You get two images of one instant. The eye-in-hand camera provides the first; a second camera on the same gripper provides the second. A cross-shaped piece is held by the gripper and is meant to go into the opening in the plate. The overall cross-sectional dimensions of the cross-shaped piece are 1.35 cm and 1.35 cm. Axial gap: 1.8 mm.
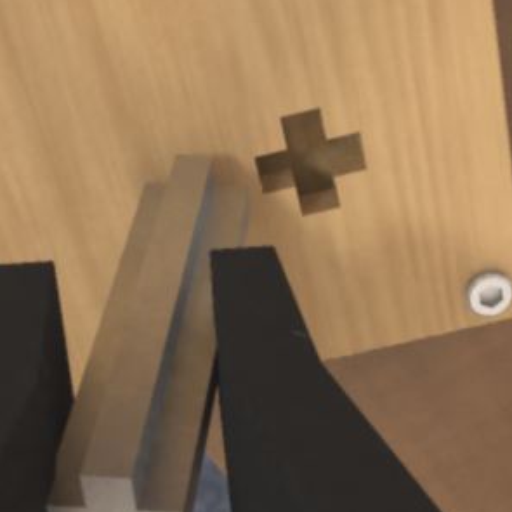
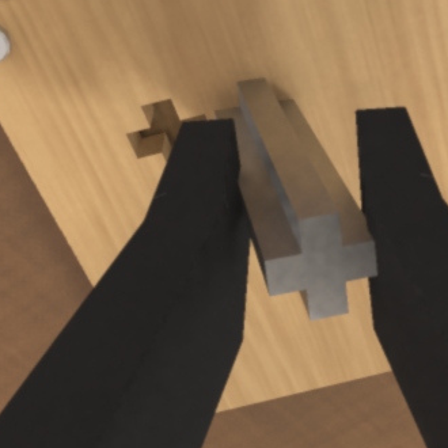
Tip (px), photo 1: x=197, y=200
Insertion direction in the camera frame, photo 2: [-0.11, -0.59, 0.80]
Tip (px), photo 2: x=255, y=117
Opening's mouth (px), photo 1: x=310, y=163

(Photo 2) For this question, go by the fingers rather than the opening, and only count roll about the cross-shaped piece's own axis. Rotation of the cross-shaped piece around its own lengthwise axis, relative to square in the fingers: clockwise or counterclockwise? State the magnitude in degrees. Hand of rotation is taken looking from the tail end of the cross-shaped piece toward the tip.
Counterclockwise, 1°

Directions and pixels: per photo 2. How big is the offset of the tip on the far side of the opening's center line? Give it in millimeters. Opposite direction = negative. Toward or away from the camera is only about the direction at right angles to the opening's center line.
-6.7
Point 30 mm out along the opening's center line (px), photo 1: x=339, y=262

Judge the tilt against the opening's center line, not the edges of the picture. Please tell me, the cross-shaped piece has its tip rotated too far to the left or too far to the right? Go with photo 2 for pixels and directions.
Too far to the left.
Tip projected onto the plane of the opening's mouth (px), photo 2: x=255, y=112
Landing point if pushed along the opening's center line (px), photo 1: x=197, y=194
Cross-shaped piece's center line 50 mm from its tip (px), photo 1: x=125, y=483
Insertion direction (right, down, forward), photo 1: [-0.07, -0.52, 0.85]
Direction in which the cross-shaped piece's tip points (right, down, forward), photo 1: [0.10, -0.67, 0.73]

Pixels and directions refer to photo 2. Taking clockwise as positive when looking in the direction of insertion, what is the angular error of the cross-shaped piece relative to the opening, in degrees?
11°

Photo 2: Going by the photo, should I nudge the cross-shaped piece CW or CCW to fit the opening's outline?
Nudge it 11° CCW.

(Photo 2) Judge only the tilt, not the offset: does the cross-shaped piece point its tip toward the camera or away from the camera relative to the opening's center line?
Away

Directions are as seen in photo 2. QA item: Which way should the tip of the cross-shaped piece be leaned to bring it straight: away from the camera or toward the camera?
The tip should be leaned 13° toward the camera.
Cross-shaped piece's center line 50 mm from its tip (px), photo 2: x=314, y=247
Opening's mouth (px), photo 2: x=170, y=136
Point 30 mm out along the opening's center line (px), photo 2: x=153, y=244
